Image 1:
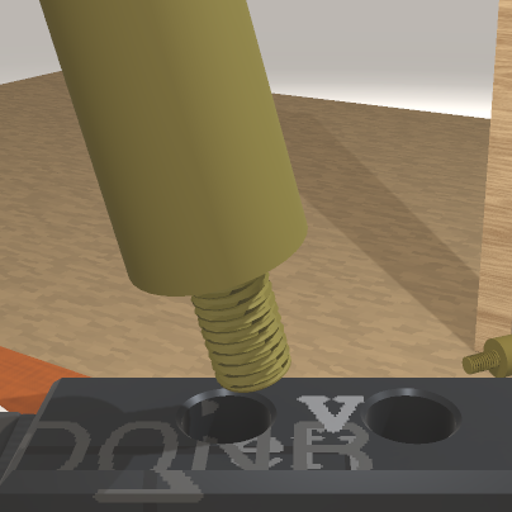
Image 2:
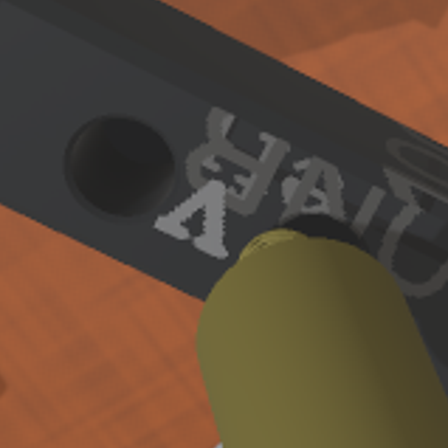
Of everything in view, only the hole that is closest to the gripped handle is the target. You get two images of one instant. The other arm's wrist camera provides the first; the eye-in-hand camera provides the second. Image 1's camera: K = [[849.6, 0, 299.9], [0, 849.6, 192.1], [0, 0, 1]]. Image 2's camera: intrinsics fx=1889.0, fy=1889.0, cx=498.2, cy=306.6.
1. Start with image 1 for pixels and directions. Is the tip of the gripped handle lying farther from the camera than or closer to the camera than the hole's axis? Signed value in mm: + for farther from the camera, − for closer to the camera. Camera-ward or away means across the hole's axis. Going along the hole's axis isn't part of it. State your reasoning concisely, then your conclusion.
Image 1: leading end at [254, 369], hole at [226, 414]
Image 2: leading end at [280, 269], hole at [314, 264]
Let g be the gap along the axis, d the offset away from image 1's camera, and s the offset to the right in image 1
s ≈ 3.7 mm
In image 1 it looks 5.3 mm out along the axis: 0.85 g + 0.53 d - 0.01 s = 5.3
In image 2 it looks 1.4 mm out along the axis: 0.39 g + 0.91 d - 0.14 s = 1.4
Solving: g = 6.8 mm, d = -0.8 mm
Answer: -0.8
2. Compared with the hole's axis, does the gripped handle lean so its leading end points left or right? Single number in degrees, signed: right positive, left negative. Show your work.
Leading end at [254, 369]
30 mm back along its center line: [190, 152]
If it were straight, that would be at [250, 137]
The difference has a component of 60.3 px left
At about 8.84 px/mm, that's 60.3 / 8.84 = 6.8 mm
Its rear end leans asin(6.8 / 30) = 13° that way, so its leading end points right
Answer: 13
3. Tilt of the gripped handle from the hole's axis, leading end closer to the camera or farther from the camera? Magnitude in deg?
5° farther
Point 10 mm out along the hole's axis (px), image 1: [224, 344]
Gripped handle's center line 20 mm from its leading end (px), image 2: [307, 345]
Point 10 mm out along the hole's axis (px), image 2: [306, 299]
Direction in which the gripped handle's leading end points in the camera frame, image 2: [-0.24, -0.40, 0.88]
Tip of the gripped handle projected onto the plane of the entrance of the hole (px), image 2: [286, 245]
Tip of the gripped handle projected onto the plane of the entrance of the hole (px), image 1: [255, 416]
